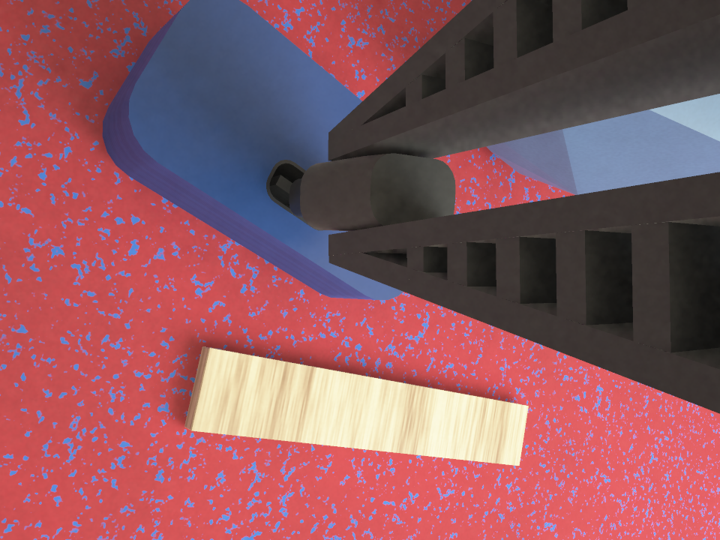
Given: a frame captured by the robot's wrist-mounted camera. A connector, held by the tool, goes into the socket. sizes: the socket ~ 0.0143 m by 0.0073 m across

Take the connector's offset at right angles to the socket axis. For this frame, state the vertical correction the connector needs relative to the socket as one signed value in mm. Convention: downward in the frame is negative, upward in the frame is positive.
+1 mm
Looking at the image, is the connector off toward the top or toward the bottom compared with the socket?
It's off toward the bottom of the image.
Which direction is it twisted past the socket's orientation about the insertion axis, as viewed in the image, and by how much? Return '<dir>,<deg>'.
counterclockwise,28
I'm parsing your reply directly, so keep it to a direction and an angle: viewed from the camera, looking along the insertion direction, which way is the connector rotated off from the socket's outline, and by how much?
counterclockwise 28°
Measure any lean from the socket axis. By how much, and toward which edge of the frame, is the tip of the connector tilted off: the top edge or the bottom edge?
3° toward the top edge
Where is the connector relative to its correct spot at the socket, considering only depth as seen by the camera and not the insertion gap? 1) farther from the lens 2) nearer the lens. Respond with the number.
1
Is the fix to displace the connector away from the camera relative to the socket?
No
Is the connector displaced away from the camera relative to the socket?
Yes
